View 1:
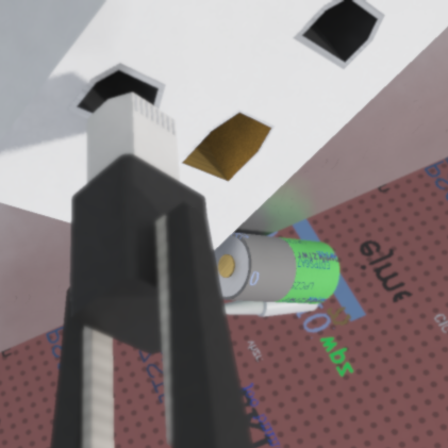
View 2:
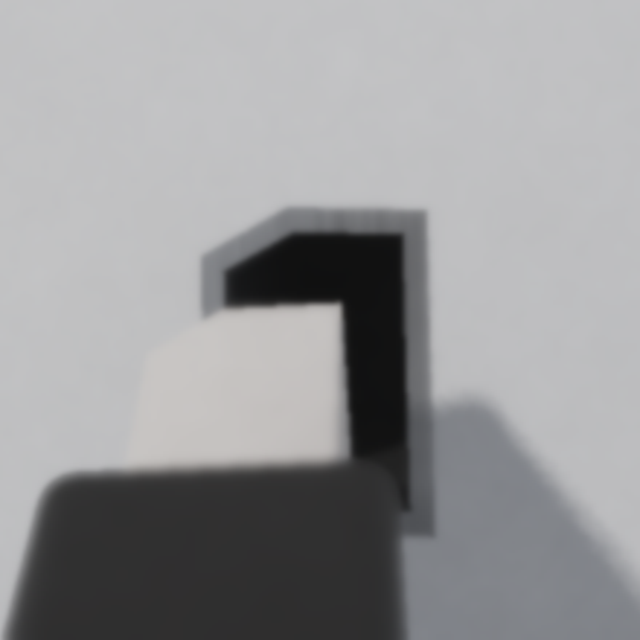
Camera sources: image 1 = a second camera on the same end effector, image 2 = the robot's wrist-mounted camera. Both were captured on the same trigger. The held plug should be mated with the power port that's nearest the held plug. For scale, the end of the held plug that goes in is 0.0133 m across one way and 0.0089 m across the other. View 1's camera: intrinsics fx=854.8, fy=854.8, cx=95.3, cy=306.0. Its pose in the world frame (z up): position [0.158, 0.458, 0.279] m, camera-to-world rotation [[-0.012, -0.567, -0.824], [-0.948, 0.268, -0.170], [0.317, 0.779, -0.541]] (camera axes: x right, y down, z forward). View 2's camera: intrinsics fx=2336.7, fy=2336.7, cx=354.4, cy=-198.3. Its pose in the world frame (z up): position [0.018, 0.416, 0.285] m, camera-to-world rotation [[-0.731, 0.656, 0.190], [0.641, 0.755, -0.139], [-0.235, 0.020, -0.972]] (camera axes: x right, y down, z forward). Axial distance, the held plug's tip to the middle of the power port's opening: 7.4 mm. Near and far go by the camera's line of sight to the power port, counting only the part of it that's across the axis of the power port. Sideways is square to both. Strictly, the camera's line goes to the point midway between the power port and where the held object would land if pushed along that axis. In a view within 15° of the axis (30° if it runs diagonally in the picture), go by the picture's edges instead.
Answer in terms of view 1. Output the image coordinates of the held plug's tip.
(135,121)

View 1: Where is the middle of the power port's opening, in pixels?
(122,99)

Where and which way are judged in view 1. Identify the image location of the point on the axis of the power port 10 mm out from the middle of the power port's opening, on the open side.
(142,139)

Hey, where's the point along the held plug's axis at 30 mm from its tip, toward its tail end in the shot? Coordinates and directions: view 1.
(141,270)

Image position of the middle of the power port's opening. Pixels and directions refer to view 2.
(316,369)

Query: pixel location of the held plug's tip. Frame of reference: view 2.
(252,438)

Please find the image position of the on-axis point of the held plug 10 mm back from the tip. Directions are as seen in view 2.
(239,561)

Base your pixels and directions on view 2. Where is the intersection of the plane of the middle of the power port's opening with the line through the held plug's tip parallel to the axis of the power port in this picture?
(294,395)

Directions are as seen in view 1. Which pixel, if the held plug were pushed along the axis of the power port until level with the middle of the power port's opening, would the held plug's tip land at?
(120,91)

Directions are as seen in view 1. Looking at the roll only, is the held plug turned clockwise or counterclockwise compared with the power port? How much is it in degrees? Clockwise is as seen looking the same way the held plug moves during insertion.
0°

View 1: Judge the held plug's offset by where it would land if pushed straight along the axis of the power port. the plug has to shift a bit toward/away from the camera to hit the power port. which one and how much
away, 1.7 mm

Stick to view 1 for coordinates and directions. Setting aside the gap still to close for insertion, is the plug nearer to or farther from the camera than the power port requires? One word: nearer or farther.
nearer

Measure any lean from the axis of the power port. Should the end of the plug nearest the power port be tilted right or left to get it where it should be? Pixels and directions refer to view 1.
left
